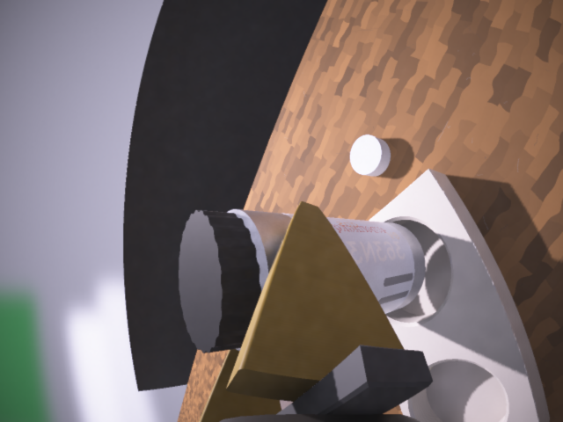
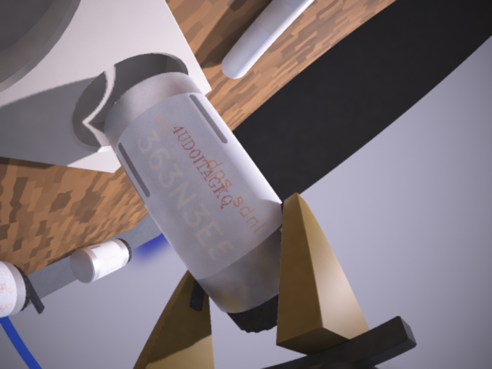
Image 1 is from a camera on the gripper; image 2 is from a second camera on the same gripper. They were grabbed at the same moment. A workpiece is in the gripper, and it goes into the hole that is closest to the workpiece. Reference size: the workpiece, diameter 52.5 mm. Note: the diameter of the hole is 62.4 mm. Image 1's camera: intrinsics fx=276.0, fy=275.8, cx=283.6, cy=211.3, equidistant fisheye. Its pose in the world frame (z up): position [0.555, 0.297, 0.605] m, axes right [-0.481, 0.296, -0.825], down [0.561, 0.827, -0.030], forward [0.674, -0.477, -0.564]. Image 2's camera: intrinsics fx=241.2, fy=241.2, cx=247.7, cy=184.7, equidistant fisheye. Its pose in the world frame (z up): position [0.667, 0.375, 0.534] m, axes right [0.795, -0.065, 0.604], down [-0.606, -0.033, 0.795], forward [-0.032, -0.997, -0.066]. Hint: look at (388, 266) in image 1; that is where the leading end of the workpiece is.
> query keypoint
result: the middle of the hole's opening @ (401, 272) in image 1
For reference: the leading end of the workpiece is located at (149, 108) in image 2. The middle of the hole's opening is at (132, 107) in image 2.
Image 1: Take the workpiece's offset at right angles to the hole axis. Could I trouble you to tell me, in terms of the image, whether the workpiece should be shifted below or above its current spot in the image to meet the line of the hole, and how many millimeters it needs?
Below, 5 mm

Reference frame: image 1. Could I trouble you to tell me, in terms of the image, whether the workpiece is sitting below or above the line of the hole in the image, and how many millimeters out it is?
Above, 5 mm

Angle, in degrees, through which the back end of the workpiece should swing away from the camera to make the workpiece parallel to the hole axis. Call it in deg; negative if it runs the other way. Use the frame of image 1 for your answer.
1

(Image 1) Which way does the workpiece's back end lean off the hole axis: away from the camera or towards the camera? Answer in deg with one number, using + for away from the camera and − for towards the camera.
-1

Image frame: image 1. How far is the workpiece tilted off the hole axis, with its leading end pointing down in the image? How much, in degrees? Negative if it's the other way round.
2

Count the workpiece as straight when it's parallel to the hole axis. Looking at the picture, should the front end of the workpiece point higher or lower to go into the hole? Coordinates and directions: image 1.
higher

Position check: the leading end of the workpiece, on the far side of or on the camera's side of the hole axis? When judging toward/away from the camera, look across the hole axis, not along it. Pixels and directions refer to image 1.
far side
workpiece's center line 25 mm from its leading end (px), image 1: (362, 269)
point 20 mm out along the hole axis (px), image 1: (382, 277)
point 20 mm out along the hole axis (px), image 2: (151, 137)
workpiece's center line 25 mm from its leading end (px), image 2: (173, 145)
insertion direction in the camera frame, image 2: [-0.60, -0.79, 0.07]
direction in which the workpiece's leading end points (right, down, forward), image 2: [-0.58, -0.82, 0.03]
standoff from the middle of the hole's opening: 2 mm
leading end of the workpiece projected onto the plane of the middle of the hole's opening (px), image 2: (147, 105)
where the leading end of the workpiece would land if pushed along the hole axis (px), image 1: (390, 266)

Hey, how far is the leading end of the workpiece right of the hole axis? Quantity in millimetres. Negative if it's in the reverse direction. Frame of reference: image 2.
7

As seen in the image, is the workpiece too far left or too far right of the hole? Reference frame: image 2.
Too far right
